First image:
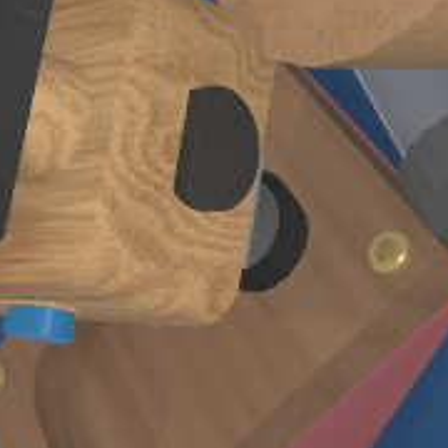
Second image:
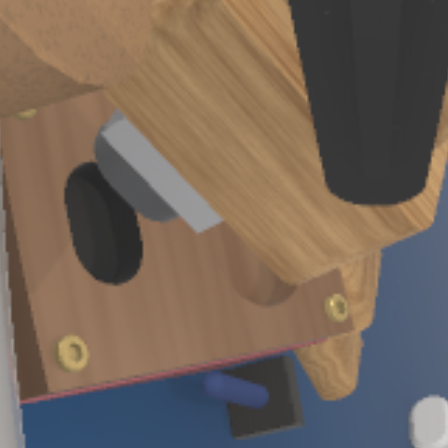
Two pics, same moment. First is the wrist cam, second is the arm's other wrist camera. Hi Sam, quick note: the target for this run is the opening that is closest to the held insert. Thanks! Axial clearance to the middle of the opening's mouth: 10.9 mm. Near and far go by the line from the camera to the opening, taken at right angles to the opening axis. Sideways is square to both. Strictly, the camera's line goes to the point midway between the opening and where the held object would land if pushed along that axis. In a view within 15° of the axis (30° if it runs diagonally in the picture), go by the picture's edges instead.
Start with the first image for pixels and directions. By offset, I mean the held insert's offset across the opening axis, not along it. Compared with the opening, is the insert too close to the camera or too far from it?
Too close
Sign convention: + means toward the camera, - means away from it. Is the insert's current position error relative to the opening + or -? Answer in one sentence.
The error is +.
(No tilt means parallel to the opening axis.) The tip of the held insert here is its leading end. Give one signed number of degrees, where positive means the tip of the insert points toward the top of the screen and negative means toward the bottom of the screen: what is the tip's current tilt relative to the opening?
4
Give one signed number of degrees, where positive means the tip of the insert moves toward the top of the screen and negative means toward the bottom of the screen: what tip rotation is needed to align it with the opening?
-4
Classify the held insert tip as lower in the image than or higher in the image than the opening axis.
lower
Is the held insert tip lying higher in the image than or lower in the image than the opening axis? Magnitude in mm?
lower, 1.8 mm
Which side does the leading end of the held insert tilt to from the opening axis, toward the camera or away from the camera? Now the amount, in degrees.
away, 4°
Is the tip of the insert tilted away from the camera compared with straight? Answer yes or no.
yes
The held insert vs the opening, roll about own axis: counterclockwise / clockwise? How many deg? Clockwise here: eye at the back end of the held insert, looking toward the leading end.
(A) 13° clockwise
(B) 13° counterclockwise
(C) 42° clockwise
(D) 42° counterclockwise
D
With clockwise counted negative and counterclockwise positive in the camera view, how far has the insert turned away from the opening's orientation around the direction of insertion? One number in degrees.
+42°
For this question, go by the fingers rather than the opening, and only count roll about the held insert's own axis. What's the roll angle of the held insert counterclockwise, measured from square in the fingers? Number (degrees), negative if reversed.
-23
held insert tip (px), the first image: [223, 227]
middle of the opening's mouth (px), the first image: [254, 230]
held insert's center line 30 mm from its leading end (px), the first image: [75, 170]
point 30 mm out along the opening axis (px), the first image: [118, 157]
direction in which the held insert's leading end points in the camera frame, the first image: [0.79, 0.20, 0.58]
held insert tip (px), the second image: [136, 173]
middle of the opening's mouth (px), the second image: [104, 222]
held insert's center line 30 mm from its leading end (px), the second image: [266, 96]
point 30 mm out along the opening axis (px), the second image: [221, 170]
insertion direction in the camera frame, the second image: [-0.79, 0.24, 0.57]
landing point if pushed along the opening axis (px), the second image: [97, 192]
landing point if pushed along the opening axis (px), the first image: [270, 252]
